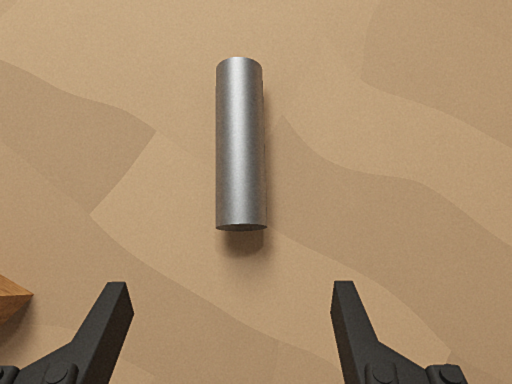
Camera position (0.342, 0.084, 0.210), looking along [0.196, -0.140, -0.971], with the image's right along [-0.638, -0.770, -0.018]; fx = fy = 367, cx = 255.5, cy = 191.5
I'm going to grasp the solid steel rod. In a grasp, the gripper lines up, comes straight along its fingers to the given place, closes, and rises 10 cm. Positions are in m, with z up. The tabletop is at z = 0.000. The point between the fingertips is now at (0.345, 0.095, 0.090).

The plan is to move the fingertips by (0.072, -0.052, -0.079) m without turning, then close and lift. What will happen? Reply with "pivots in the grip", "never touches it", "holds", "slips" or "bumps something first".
holds

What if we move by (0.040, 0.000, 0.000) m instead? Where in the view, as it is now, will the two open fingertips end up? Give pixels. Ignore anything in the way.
(61, 202) and (249, 200)

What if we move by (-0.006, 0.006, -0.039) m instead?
(160, 315) and (314, 315)
